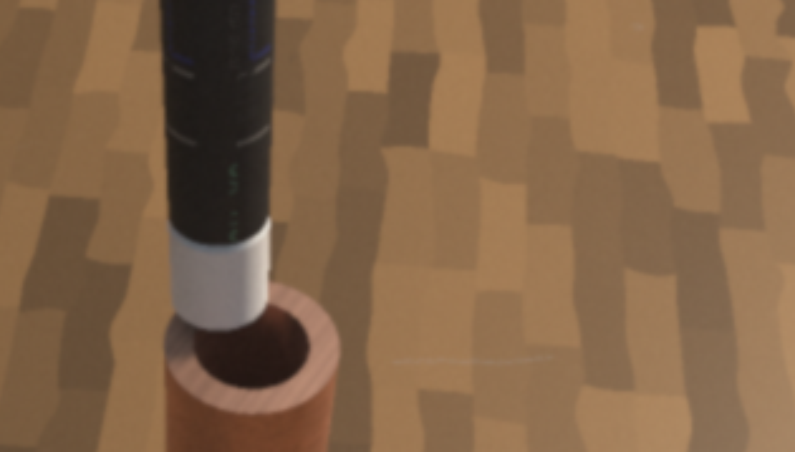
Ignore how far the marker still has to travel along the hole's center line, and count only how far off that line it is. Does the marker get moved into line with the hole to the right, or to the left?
right

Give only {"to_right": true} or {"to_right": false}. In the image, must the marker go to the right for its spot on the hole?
{"to_right": true}

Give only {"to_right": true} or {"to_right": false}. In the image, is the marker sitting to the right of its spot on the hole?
{"to_right": false}

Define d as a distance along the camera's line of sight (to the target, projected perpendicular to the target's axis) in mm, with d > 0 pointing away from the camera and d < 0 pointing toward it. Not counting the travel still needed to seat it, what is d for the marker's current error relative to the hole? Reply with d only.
5.8

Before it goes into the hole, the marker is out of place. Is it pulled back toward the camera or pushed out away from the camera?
Pushed out

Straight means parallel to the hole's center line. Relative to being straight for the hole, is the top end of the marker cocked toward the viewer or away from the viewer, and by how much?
Away from the viewer, 4°
